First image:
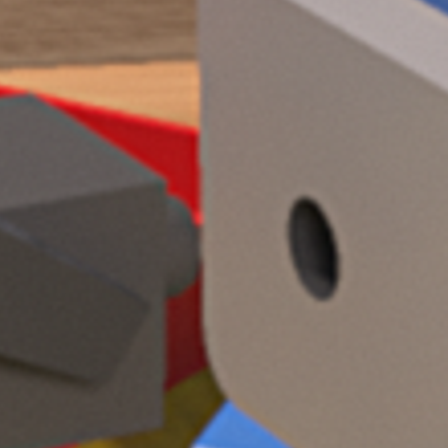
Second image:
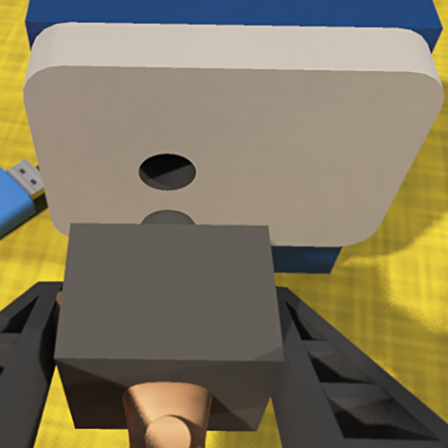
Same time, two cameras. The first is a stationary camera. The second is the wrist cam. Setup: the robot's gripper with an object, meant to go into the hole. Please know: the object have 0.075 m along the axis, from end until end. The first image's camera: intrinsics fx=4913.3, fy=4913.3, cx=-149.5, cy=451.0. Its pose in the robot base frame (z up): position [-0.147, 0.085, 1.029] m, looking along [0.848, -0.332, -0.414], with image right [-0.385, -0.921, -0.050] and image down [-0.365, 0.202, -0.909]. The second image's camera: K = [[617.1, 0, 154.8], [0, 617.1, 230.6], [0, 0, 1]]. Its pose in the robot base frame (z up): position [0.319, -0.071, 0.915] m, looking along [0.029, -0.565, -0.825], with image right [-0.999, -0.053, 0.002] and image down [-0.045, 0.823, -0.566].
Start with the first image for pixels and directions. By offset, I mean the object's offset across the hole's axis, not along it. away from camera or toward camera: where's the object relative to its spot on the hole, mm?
toward camera, 2.2 mm

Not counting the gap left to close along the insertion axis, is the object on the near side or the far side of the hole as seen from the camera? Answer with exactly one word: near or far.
near

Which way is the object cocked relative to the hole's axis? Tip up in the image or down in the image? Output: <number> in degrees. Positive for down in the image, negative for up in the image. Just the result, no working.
2

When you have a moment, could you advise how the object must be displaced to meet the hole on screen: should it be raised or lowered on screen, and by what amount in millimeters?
Lowered, 4.2 mm
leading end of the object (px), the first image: [179, 241]
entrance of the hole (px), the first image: [313, 249]
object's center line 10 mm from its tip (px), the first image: [101, 256]
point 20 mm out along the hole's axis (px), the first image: [159, 283]
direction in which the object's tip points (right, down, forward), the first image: [0.91, -0.18, 0.38]
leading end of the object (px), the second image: [167, 226]
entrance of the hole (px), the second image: [167, 172]
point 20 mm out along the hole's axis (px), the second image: [165, 250]
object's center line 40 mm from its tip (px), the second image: [167, 431]
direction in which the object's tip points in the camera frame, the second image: [0.01, -0.80, 0.60]
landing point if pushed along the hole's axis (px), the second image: [168, 158]
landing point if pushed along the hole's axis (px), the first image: [314, 211]
